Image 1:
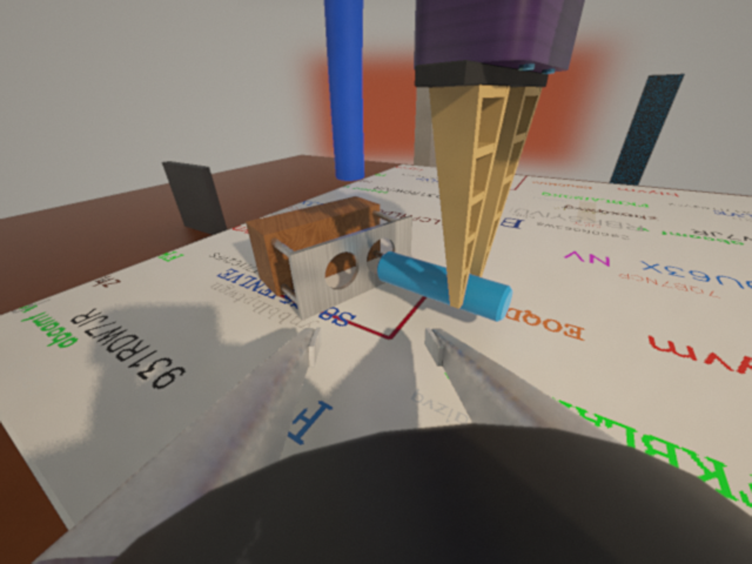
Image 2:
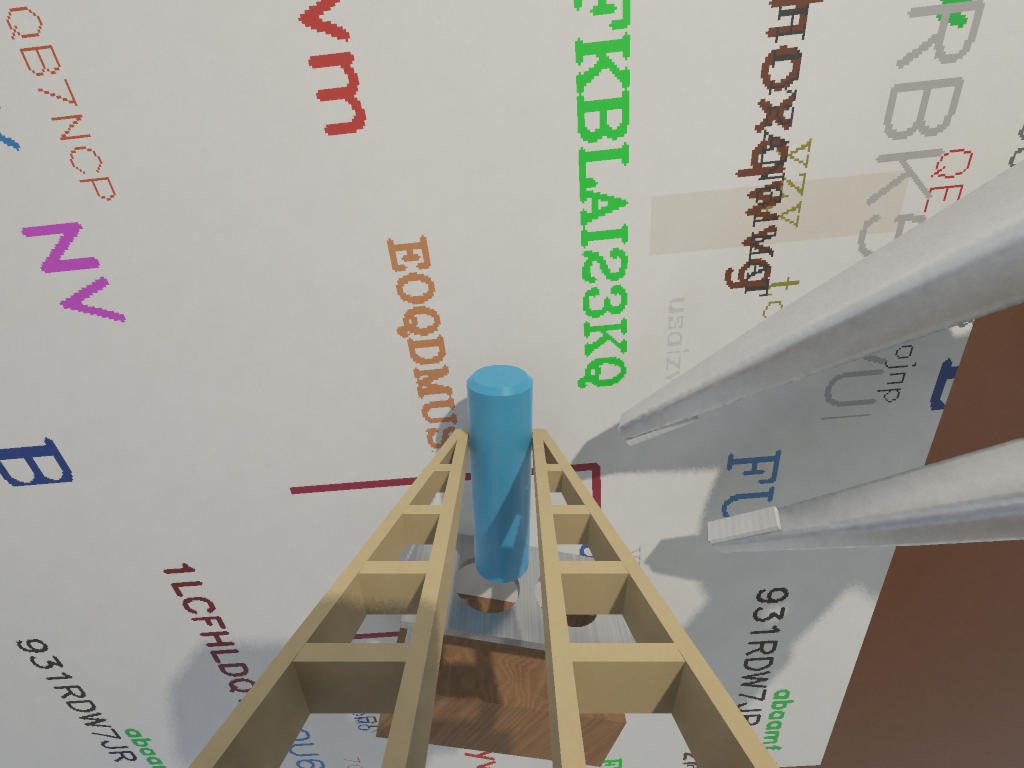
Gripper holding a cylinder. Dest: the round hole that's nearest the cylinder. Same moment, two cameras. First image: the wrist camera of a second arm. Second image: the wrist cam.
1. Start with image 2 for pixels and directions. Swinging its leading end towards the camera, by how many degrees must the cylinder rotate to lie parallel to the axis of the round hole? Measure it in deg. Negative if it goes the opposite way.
3
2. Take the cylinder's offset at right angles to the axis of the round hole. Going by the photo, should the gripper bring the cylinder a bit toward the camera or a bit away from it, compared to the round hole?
A bit toward the camera, 4 mm.
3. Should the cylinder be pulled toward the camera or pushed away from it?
pulled
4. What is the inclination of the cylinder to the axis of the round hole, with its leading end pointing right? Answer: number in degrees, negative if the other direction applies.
13
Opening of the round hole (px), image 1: (381, 256)
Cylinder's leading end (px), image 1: (384, 265)
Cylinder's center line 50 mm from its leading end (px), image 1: (451, 287)
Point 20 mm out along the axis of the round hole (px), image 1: (400, 266)
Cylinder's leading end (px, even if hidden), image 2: (502, 564)
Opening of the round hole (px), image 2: (487, 583)
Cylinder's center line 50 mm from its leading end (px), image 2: (500, 460)
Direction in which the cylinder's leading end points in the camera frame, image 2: [0.00, 0.90, 0.43]
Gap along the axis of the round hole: 8 mm
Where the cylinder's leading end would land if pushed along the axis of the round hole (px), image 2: (497, 579)
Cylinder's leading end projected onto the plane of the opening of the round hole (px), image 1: (376, 261)
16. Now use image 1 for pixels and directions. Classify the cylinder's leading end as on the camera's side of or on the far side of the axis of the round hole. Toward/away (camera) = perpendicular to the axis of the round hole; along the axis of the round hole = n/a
Camera's side
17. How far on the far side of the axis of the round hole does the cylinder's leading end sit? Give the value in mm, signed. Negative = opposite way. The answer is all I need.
-1
